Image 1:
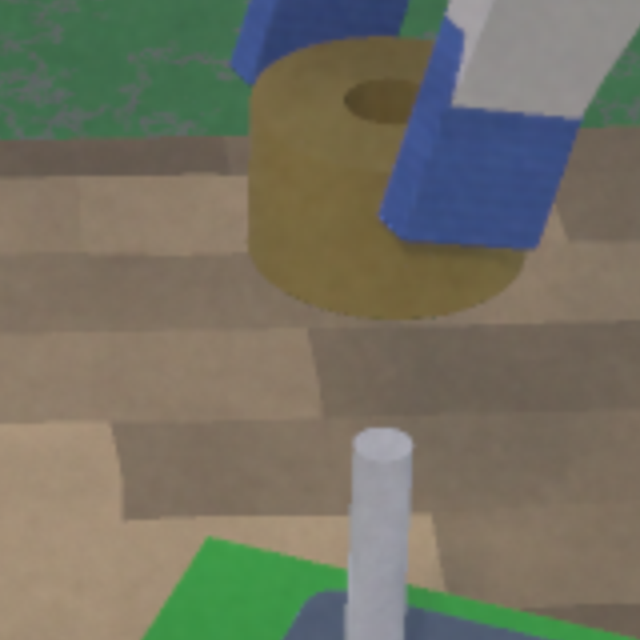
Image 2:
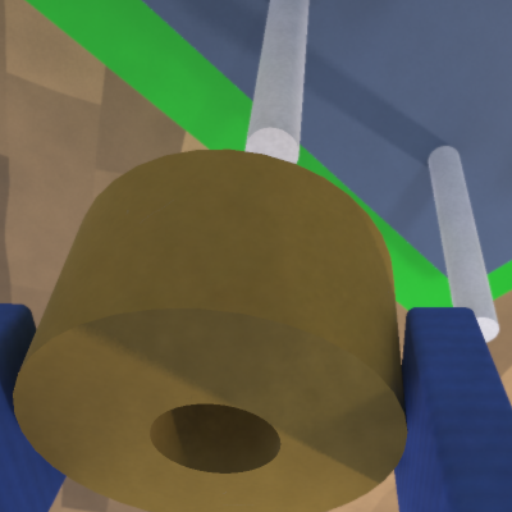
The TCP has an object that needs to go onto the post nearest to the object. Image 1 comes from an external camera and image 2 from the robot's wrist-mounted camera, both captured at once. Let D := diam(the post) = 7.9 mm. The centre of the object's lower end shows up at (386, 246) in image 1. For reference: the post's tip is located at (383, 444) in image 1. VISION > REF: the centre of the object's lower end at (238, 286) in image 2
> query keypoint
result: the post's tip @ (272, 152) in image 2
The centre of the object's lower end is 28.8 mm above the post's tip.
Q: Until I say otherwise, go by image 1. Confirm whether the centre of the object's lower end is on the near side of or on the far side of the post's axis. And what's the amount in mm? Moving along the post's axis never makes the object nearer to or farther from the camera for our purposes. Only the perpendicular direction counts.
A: Far side, 2 mm
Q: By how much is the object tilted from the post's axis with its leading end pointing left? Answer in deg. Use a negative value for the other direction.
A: 0
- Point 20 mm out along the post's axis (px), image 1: (389, 313)
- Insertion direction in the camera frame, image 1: [-0.03, 0.93, 0.35]
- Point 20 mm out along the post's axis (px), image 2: (261, 240)
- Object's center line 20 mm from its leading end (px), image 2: (217, 431)
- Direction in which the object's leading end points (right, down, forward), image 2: [0.02, -0.77, 0.64]
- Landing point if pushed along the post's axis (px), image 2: (257, 150)
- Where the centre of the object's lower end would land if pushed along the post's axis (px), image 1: (378, 435)
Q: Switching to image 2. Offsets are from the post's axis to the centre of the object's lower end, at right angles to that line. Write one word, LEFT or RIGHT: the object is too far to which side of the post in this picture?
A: LEFT
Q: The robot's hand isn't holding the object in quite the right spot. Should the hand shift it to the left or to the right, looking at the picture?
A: It should shift it to the right.
